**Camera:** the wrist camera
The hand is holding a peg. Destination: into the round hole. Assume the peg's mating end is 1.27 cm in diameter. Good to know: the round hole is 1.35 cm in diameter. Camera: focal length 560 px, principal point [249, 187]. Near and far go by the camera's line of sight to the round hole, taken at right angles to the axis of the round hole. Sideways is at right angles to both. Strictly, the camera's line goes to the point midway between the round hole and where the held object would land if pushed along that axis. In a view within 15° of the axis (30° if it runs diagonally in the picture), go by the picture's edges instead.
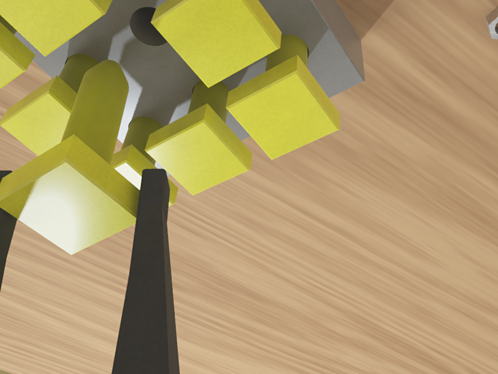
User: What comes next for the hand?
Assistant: Swing the peg's back end 4° left and 2° to the far side, pivoting on its tip. Shift the peg 6 mm right and 5 mm to the near side. Then push it straight in.
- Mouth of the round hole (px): [151, 27]
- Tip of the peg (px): [110, 69]
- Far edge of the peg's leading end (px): [107, 78]
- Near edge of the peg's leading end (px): [113, 60]
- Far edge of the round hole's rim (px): [144, 43]
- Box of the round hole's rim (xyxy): [129, 7, 172, 45]
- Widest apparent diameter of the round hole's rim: 45 px
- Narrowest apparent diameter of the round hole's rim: 37 px
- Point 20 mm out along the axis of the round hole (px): [137, 63]
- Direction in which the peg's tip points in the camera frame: [0.00, -0.72, 0.70]
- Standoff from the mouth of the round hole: 21 mm
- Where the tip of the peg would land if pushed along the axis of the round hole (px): [127, 30]
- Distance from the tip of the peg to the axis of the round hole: 8 mm
